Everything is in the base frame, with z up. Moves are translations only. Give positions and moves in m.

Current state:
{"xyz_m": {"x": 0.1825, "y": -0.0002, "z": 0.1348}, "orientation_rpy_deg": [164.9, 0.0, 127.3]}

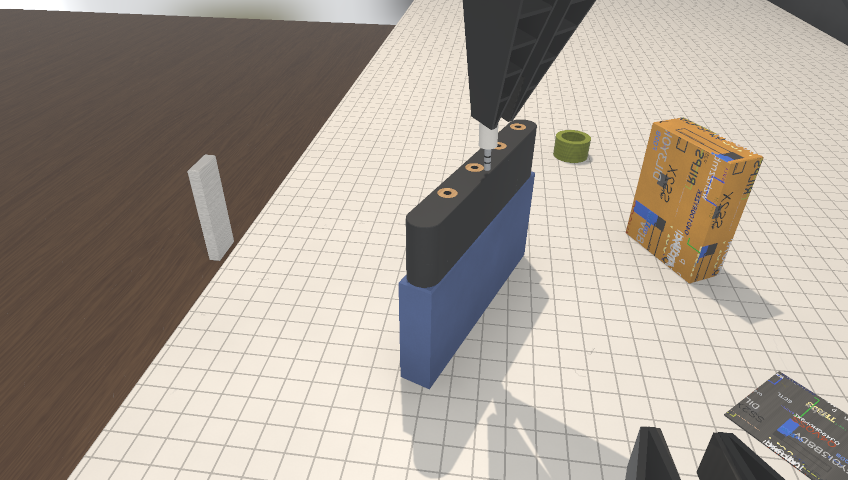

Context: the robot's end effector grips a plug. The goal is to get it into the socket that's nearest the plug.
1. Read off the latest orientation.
[164.9, 0.0, 127.3]

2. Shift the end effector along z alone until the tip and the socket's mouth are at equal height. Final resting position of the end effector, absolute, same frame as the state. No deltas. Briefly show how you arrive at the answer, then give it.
Now at {"x": 0.1825, "y": -0.0002, "z": 0.1348}
Move by {"x": 0.0000, "y": 0.0000, "z": -0.0024}
x: 0.1825 + 0.0000 = 0.1825
y: -0.0002 + 0.0000 = -0.0002
z: 0.1348 - 0.0024 = 0.1324
Answer: {"x": 0.1825, "y": -0.0002, "z": 0.1324}

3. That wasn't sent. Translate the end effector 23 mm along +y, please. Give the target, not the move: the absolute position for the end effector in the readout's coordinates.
{"x": 0.1825, "y": 0.0228, "z": 0.1348}
